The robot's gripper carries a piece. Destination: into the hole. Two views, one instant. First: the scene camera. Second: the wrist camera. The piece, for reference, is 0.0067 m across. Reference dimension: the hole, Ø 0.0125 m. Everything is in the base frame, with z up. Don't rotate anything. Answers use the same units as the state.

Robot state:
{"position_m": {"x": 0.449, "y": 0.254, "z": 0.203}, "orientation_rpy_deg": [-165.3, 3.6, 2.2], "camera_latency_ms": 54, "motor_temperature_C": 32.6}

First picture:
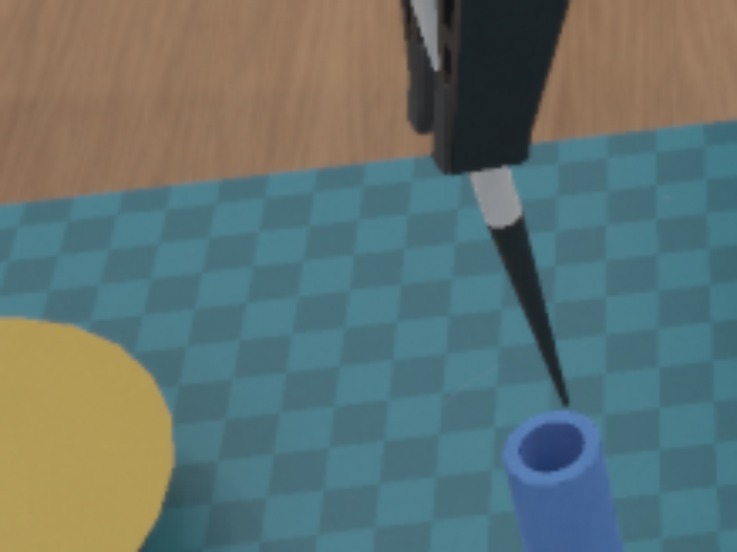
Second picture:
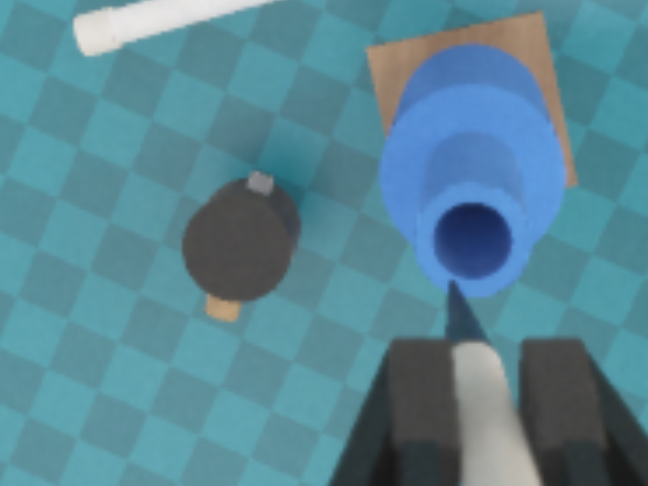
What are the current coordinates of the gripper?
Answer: {"x": 0.449, "y": 0.254, "z": 0.203}
